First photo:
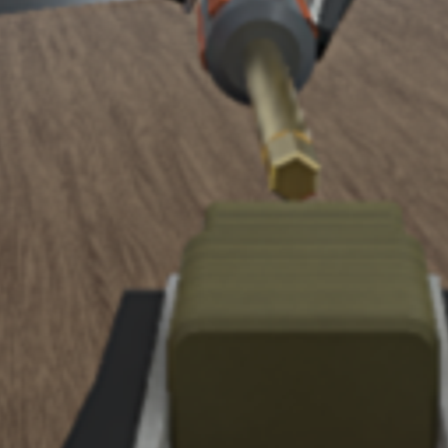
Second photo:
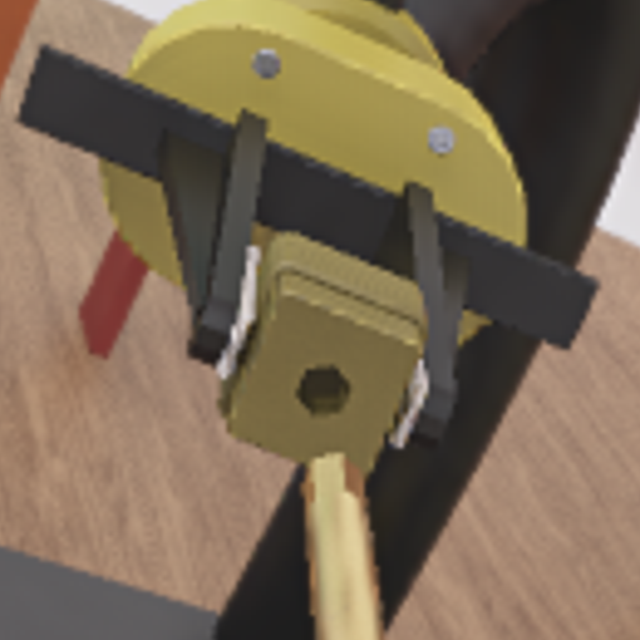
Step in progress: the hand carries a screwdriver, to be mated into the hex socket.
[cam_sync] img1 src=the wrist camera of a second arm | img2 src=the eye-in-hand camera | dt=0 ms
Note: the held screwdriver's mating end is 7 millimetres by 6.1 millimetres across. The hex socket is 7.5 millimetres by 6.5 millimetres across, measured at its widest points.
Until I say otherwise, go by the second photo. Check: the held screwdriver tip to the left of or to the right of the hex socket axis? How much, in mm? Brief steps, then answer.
Leading end at (332, 477), hex socket at (323, 391)
Gap along the axis ≈ 29.6 mm
Pushed straight in, it lands at (328, 399)
Its miss has a component of 4.7 px to the right
Scale that way ≈ 7.73 px/mm
Offset = 4.7 / 7.73 = 0.6 mm
So: right, 0.6 mm
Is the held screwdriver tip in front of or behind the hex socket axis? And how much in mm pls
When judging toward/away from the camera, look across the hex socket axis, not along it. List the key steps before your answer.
The second photo: leading end at (332, 477), hex socket at (323, 391)
The first photo: leading end at (295, 179), hex socket at (303, 290)
Let g be the gap along the axis, d the offset away from the second photo's camera, and s the offset to the right in the second photo
s ≈ 0.6 mm
In the second photo it looks 9.8 mm out along the axis: 0.3 g + 0.96 d = 9.8
In the first photo it looks 13.6 mm out along the axis: 0.48 g - 0.8 d + 0.36 s = 13.6
Solving: g = 29.5 mm, d = 1.0 mm
So: behind, 1.0 mm
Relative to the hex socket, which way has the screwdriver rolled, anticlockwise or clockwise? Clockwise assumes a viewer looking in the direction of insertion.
anticlockwise
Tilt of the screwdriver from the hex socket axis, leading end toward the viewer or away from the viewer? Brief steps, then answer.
If it were straight, the screwdriver would be seen about 20° from end-on
It's seen about 28° from end-on
Its tail end leans 28 - 20 = 8° away from the viewer, so its leading end points toward the viewer
So: toward
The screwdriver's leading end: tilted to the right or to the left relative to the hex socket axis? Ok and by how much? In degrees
left, 2 degrees
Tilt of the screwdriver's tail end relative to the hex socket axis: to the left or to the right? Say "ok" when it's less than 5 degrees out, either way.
ok
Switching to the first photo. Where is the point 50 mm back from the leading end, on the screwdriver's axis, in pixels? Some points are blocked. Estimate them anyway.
(269, 85)
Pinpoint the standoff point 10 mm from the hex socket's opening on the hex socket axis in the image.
(303, 246)
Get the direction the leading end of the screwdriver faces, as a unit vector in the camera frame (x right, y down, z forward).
[0.09, 0.19, -0.98]
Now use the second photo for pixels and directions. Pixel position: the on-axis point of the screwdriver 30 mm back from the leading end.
(347, 614)
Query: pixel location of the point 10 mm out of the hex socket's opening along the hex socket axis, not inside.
(324, 415)
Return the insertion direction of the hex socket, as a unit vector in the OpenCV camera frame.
[-0.05, -0.46, 0.89]
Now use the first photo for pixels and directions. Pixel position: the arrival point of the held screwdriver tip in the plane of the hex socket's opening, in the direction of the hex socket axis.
(293, 297)
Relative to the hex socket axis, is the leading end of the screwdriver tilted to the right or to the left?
right
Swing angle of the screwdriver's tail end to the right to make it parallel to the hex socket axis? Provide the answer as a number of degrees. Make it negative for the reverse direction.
+5
